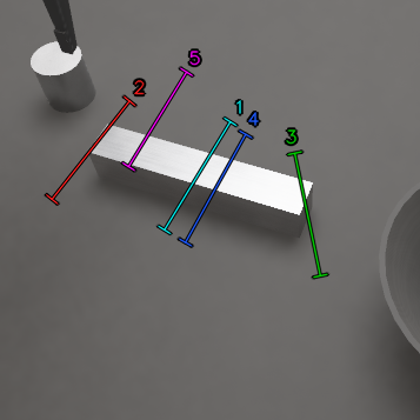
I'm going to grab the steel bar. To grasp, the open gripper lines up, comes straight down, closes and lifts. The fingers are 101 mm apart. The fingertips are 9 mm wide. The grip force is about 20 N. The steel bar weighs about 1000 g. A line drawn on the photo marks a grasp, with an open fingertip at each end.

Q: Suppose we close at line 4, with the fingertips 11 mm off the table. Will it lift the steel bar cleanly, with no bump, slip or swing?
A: Yes.
